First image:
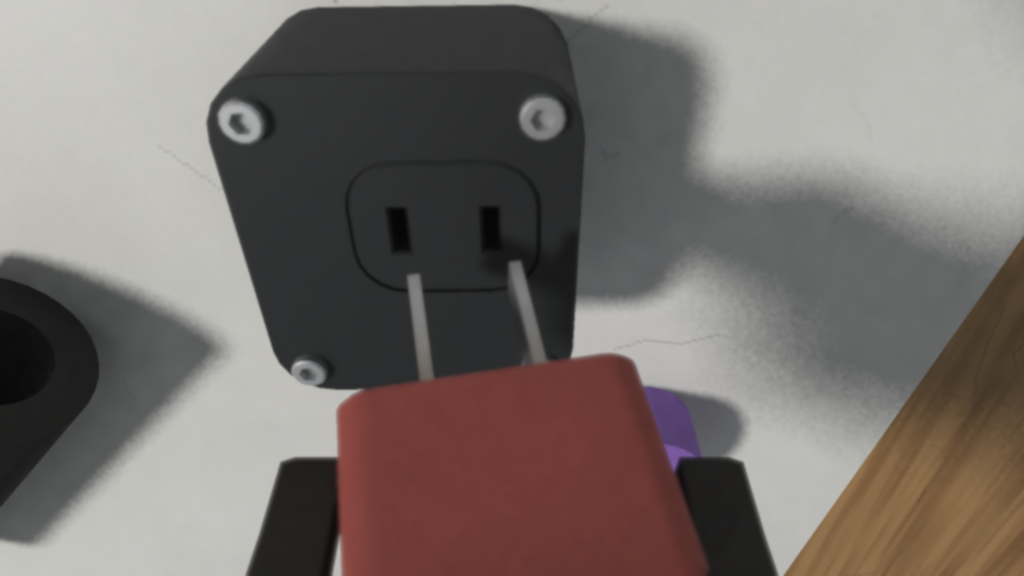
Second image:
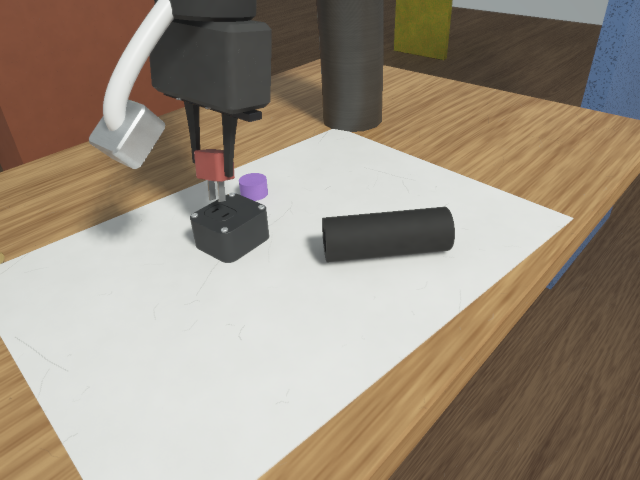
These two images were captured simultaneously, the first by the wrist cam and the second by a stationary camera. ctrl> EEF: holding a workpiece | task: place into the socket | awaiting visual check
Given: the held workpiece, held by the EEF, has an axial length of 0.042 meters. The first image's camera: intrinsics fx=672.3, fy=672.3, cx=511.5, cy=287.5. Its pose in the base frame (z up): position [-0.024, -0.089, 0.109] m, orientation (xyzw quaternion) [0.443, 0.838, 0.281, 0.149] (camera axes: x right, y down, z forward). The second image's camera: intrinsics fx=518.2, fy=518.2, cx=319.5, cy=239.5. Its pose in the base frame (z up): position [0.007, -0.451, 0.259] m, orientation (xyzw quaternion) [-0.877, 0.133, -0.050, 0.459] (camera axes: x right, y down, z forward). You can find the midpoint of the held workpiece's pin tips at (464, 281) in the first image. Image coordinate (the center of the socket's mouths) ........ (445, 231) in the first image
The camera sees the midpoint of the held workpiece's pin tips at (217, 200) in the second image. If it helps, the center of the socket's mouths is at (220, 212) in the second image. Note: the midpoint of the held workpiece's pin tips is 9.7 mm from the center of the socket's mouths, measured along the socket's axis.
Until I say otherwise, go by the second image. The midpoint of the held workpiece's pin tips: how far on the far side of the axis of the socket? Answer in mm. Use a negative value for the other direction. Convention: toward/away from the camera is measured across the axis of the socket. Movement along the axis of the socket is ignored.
3

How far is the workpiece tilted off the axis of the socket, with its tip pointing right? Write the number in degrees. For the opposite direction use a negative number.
-5

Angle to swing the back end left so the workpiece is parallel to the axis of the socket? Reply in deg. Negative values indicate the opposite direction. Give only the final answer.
5

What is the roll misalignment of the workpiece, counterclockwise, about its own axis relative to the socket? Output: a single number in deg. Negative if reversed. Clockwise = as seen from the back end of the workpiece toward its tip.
-1

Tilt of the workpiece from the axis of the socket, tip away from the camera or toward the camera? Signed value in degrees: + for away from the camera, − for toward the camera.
-17
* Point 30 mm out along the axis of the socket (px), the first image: (422, 387)
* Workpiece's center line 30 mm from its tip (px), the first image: (507, 508)
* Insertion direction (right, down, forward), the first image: [0.00, -0.60, 0.80]
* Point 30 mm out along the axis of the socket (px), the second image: (214, 181)
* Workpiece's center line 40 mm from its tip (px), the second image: (213, 152)
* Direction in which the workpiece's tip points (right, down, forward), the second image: [0.02, 0.96, 0.29]
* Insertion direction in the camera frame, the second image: [0.03, 0.82, 0.57]
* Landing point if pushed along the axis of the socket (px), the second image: (219, 210)
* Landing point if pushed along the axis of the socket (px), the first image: (468, 240)
